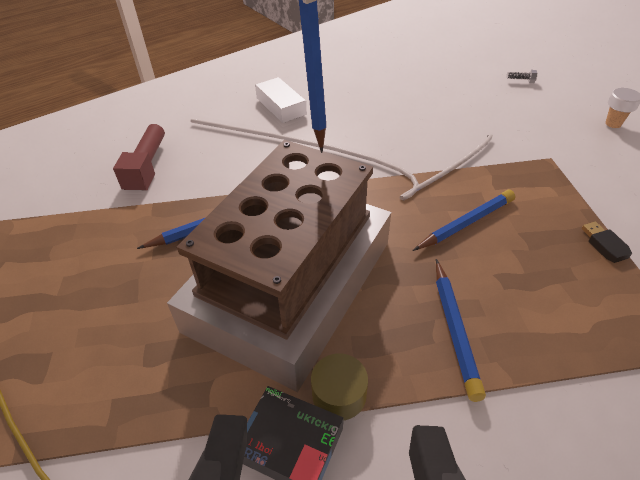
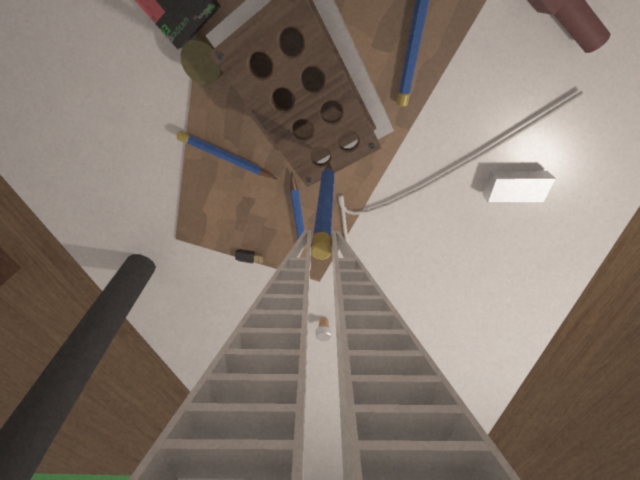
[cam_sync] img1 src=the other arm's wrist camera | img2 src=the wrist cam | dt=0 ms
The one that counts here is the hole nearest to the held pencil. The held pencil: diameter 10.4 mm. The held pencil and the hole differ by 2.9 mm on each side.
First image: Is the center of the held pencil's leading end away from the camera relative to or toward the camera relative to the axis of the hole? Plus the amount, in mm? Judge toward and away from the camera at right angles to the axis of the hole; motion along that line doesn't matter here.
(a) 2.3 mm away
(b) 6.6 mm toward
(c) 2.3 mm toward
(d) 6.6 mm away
d

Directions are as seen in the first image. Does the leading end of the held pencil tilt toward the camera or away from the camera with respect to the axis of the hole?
Away

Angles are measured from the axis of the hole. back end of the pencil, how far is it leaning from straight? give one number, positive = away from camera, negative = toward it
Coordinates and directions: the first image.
-3°

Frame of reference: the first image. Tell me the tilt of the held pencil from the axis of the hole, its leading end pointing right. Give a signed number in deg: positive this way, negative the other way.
3

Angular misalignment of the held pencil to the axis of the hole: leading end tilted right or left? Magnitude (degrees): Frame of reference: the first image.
Right, 3°

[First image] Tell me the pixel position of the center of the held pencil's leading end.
(321, 152)

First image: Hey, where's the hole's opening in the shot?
(328, 171)

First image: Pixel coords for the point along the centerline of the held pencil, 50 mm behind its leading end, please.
(315, 84)

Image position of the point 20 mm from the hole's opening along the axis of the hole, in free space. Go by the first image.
(328, 146)

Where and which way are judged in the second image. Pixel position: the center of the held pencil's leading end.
(329, 163)

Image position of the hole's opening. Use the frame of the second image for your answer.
(319, 157)

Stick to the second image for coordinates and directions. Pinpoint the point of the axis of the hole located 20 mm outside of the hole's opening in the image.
(318, 169)

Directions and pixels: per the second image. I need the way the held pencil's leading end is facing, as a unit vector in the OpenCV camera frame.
[0.06, -0.59, 0.80]

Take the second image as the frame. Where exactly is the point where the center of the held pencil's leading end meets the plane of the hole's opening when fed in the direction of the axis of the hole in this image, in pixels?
(329, 157)

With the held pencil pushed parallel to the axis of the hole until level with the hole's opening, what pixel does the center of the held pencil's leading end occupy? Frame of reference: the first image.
(322, 165)

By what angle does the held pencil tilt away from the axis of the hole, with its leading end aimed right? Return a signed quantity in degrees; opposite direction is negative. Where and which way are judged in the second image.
1

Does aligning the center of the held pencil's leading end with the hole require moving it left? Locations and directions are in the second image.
Yes

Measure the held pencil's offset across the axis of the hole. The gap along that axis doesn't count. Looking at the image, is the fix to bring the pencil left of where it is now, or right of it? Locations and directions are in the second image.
The fix is to bring it left.
